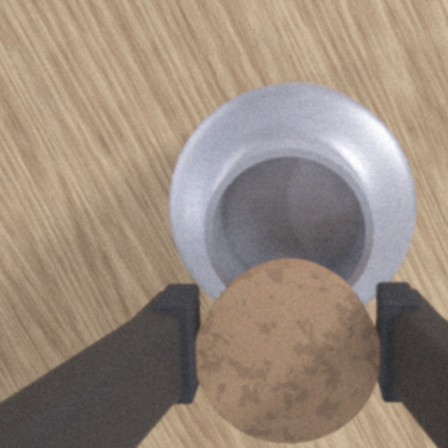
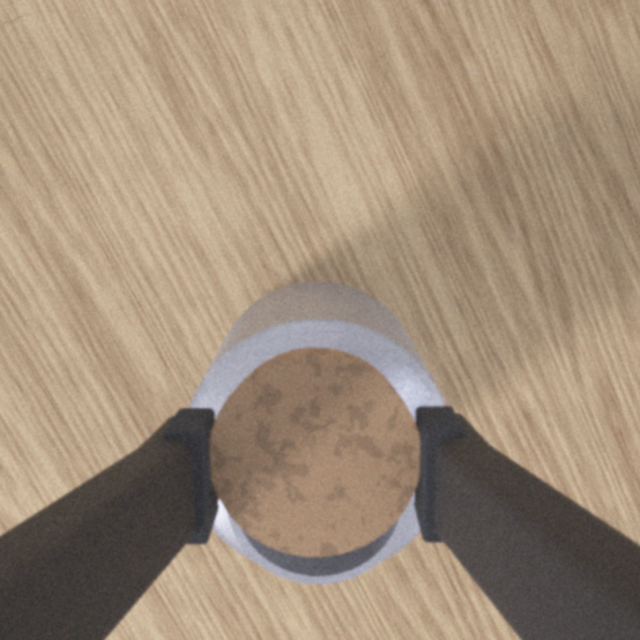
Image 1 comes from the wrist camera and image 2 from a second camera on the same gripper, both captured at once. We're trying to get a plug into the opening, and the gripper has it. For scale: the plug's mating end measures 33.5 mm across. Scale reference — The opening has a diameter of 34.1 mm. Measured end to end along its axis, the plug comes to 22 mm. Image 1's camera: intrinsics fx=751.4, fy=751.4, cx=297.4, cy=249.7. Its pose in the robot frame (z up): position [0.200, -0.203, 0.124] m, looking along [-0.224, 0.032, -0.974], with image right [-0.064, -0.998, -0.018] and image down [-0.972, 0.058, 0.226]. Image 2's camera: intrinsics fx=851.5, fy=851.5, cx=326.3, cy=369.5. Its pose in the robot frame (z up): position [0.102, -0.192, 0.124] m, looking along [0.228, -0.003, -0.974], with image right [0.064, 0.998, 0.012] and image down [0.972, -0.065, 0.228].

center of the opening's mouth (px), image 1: (288, 233)
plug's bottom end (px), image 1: (289, 321)
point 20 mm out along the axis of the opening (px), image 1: (285, 254)
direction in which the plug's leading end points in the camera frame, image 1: [0.00, -0.23, 0.97]
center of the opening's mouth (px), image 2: (318, 499)
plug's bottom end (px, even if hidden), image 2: (316, 421)
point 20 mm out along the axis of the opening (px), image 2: (318, 541)
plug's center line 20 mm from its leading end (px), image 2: (315, 454)
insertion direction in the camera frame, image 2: [-0.01, -0.23, 0.97]
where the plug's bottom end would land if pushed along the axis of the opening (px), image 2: (316, 412)
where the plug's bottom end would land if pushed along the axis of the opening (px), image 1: (290, 313)
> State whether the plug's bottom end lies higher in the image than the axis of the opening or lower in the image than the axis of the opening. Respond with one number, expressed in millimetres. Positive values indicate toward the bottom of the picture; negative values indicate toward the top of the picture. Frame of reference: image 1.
18.4
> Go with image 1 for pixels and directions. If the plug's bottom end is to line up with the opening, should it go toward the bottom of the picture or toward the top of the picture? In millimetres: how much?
up, 18.4 mm
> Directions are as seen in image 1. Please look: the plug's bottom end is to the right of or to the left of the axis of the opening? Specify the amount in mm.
right, 0.3 mm
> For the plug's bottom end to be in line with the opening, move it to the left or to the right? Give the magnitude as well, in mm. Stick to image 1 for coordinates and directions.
left, 0.3 mm
